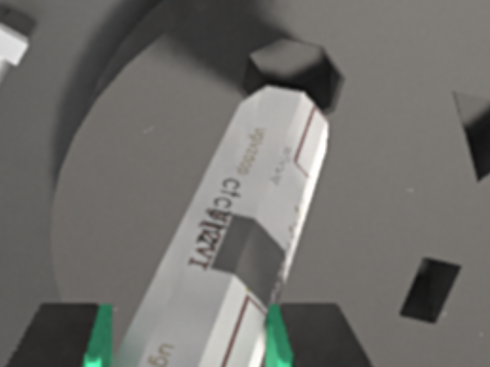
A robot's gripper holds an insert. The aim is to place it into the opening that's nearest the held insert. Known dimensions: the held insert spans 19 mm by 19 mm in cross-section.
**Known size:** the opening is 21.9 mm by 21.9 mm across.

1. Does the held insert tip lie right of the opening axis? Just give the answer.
no
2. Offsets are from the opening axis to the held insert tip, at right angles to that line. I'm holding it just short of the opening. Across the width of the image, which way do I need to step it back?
To the right.
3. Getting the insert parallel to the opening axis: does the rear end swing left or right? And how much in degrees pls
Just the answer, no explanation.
10° right
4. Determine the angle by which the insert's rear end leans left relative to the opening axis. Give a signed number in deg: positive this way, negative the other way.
10
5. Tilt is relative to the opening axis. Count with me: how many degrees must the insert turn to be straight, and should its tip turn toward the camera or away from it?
2 degrees, toward the camera.
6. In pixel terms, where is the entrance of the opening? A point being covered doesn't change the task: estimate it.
[290, 83]
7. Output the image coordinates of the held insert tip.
[282, 127]
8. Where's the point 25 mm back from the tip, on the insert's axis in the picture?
[253, 200]
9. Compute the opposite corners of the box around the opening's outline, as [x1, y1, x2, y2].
[242, 42, 339, 123]
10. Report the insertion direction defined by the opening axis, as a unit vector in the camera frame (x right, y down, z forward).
[0.14, -0.45, 0.88]
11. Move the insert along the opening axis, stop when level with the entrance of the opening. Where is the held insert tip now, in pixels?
[285, 79]
